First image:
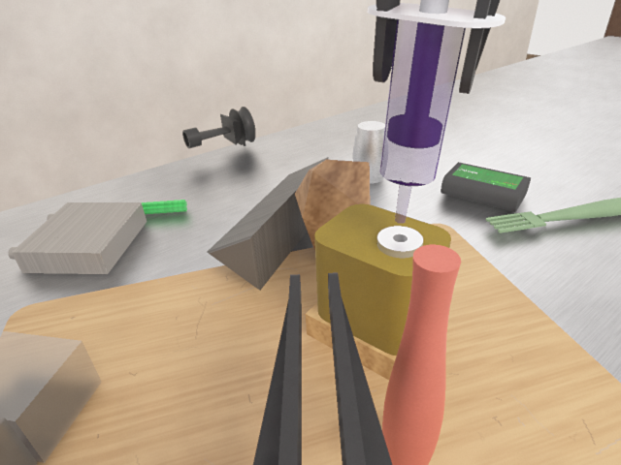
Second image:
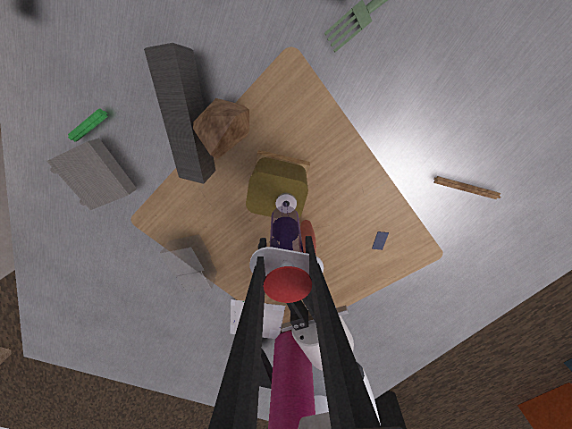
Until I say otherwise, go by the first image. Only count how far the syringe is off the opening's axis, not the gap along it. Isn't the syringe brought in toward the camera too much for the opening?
No
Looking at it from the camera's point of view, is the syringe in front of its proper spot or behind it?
behind
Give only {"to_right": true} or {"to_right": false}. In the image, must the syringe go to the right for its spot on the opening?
{"to_right": true}
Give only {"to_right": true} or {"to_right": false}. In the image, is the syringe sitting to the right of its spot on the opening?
{"to_right": false}
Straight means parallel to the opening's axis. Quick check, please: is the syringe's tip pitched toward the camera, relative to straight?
No
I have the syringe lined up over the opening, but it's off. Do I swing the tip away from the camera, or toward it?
Toward the camera.
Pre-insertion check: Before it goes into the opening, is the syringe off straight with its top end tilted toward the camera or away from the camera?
Its top end is tilted 2° toward the camera.
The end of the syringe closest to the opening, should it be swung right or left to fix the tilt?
It should be swung right.
